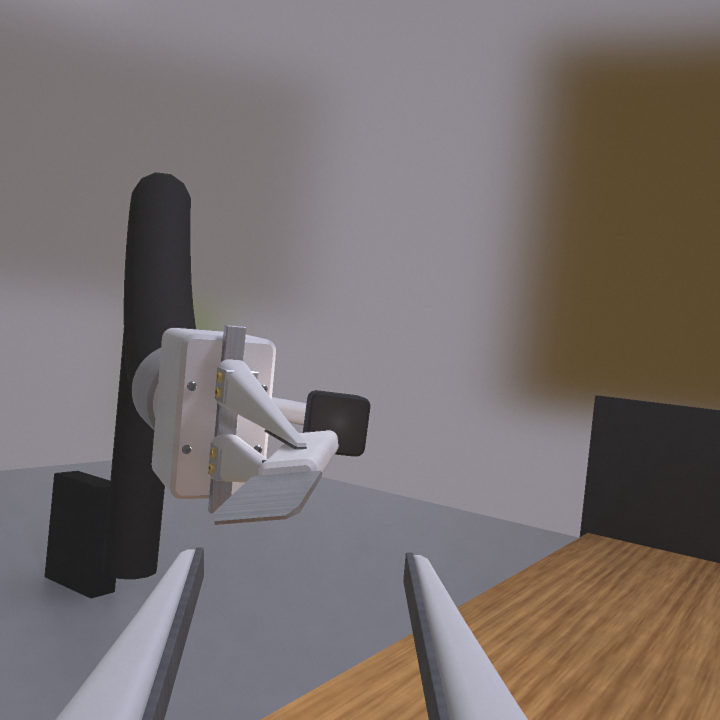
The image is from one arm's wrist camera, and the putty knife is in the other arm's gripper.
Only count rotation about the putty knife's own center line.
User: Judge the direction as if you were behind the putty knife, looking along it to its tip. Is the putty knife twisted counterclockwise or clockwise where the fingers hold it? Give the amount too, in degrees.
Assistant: Clockwise, 12 degrees

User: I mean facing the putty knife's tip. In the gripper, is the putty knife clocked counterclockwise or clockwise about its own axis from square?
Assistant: Counterclockwise
